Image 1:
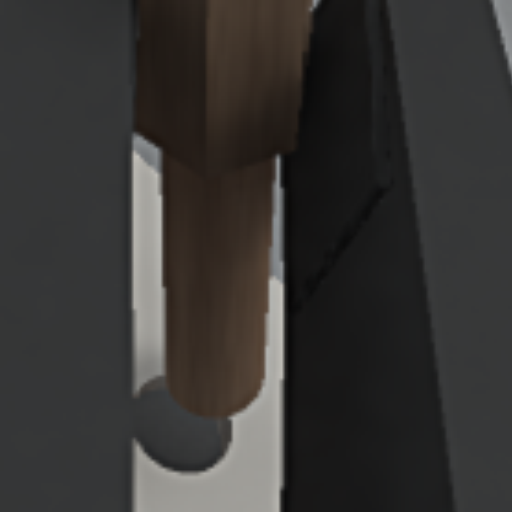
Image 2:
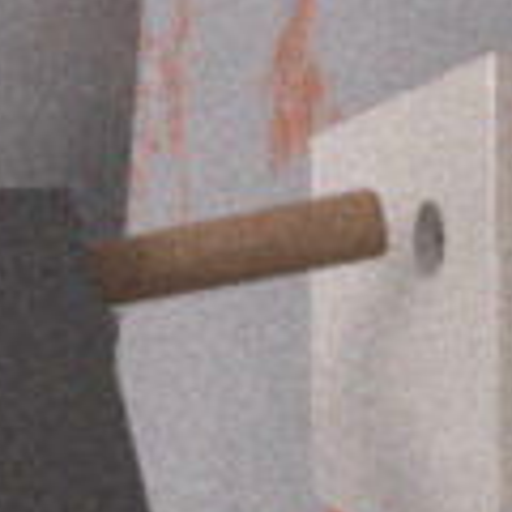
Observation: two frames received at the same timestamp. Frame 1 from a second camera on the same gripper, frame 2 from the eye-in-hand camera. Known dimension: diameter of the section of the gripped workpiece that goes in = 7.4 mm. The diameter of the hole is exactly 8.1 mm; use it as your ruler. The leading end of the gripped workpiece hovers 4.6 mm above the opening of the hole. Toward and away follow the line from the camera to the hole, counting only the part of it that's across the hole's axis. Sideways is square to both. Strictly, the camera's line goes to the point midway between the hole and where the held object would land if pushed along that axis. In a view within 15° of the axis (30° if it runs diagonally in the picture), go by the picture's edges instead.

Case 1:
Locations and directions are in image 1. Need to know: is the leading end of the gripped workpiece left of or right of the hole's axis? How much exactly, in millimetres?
Right, 0.1 mm
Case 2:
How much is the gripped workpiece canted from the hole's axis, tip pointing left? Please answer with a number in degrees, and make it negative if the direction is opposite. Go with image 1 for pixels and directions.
-16
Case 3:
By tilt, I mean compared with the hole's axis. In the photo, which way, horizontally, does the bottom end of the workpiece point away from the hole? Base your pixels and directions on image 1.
Right
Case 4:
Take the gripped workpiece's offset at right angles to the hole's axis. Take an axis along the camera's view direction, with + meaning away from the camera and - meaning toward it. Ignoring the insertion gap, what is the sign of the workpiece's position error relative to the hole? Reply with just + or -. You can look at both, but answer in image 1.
+
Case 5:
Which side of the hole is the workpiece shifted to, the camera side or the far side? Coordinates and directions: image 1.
The far side, 1.9 mm.
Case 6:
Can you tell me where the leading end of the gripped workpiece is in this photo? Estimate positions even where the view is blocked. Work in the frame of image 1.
[214, 378]
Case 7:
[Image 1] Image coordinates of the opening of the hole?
[181, 422]
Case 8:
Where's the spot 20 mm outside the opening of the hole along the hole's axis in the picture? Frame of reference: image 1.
[272, 293]
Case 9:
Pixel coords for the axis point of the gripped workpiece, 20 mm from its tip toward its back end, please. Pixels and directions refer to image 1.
[217, 231]
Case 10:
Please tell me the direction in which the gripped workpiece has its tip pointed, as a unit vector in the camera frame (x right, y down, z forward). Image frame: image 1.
[-0.01, 0.64, 0.76]
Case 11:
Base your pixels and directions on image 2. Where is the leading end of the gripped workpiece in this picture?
[382, 221]
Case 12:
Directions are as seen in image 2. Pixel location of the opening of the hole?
[428, 239]
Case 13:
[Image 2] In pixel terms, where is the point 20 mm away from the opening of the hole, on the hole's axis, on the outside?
[231, 239]
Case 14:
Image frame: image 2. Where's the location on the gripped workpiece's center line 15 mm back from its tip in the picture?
[235, 249]
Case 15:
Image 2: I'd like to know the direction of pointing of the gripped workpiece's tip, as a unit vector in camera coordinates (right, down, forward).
[0.95, -0.19, -0.25]
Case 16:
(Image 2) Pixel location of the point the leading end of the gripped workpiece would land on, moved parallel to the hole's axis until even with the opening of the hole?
[427, 221]
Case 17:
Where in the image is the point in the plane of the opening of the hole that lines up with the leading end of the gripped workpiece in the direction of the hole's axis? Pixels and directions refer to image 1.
[195, 406]
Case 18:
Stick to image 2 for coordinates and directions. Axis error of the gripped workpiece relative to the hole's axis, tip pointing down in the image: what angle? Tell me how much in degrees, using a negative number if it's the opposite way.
-12
